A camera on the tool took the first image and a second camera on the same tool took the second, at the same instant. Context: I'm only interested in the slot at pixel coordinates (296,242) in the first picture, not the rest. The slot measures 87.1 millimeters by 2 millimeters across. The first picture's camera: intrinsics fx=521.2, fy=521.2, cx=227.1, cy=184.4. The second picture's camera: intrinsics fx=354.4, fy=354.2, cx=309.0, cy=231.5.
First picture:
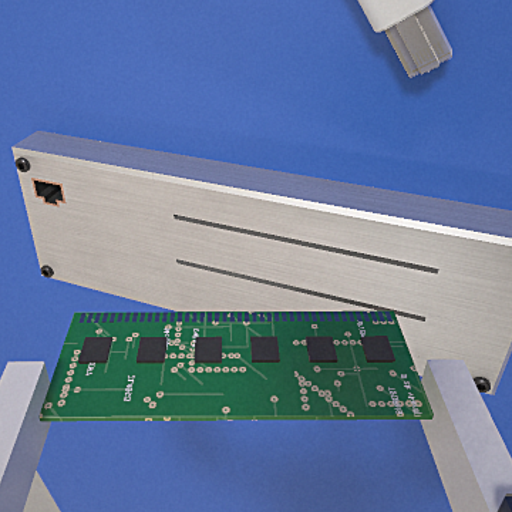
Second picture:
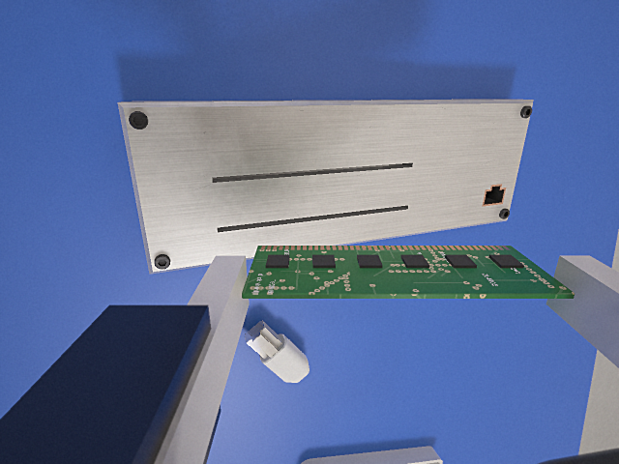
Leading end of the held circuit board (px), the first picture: (234, 313)
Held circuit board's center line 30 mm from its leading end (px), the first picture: (236, 410)
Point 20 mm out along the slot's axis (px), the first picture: (280, 280)
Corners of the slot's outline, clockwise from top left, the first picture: (178, 215), (432, 267), (431, 272), (178, 219)
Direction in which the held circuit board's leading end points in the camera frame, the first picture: [0.00, -0.52, 0.86]
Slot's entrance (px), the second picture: (321, 217)
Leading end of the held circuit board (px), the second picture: (384, 247)
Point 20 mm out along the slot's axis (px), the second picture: (340, 234)
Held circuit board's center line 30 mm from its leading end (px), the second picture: (406, 292)
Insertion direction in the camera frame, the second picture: [-0.34, -0.35, 0.87]
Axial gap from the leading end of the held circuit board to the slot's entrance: 36.8 mm
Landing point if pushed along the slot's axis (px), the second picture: (339, 215)
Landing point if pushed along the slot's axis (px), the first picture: (270, 237)
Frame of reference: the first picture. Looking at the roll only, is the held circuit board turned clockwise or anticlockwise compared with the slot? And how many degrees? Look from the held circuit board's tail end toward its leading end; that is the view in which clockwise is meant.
0 degrees
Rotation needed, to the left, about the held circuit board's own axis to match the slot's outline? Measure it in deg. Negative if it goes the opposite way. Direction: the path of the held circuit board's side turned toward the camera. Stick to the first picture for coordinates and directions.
0
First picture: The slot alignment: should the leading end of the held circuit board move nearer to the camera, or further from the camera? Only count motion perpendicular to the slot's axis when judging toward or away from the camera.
Nearer
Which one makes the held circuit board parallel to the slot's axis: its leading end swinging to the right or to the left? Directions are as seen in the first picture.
Right
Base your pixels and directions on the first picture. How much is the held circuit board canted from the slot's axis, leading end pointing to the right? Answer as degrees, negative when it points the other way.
-19
